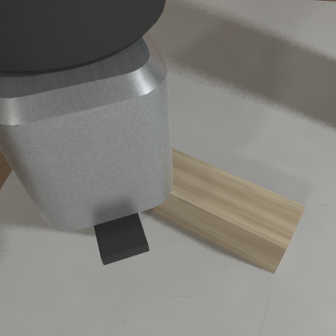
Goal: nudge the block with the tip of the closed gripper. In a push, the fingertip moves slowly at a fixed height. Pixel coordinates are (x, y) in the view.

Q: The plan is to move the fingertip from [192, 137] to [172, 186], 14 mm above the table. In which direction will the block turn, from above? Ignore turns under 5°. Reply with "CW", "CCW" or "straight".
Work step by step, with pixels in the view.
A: In the view, it goes mostly down.
The center of mass is at [217, 206].
The push's line passes left of the center of mass.
Pushing down, left of the center of mass, turns it counterclockwise.
Answer: CCW
